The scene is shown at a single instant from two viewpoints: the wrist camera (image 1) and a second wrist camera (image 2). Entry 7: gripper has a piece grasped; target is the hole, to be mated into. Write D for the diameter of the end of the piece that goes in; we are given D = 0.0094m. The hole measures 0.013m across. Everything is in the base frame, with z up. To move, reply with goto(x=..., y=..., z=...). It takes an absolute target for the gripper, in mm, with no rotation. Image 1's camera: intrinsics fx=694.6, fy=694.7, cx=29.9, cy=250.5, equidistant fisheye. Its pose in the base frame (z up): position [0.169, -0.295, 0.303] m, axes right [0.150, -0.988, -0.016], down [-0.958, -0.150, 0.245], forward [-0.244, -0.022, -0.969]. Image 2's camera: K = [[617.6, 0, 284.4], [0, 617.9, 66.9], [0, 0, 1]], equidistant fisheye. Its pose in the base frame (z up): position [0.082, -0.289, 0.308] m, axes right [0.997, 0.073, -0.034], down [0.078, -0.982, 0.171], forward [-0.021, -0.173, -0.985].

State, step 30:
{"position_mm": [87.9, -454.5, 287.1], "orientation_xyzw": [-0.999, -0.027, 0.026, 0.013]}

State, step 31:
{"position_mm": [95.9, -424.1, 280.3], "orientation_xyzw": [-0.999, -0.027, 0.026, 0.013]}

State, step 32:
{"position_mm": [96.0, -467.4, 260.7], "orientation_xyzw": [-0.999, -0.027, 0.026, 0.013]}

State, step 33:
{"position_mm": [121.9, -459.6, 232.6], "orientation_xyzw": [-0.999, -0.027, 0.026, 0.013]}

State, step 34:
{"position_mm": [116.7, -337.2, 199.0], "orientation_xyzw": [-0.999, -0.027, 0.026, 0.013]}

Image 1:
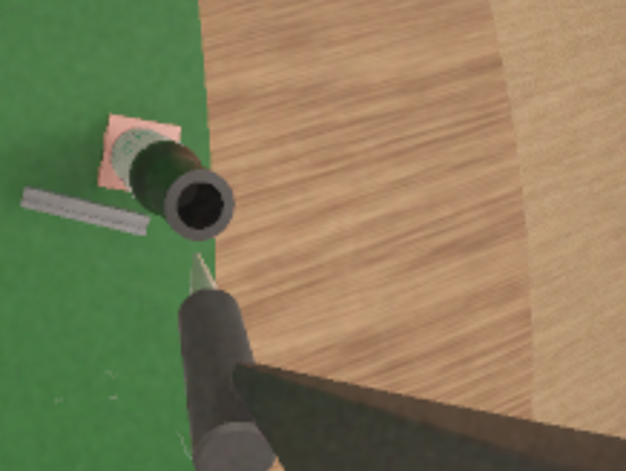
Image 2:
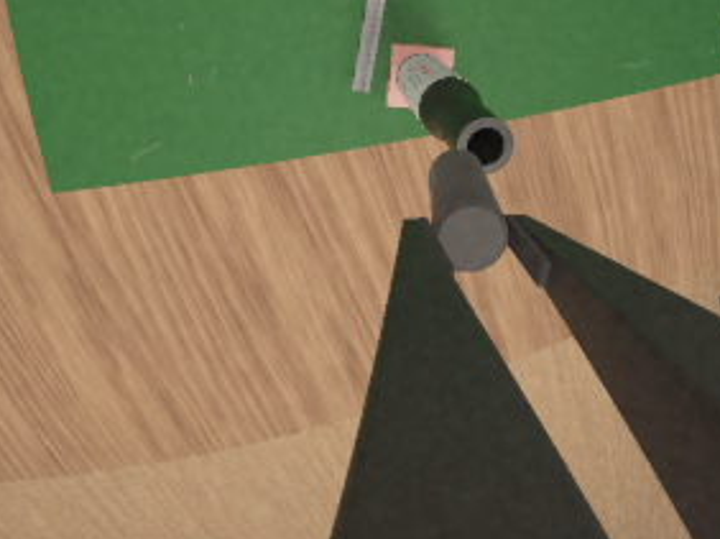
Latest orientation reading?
[-0.999, -0.027, 0.026, 0.013]
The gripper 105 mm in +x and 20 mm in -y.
goto(x=221.7, y=-357.2, z=199.0)
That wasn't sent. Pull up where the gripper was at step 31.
[95.9, -424.1, 280.3]
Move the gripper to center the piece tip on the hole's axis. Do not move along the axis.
goto(x=129.5, y=-336.4, z=199.0)
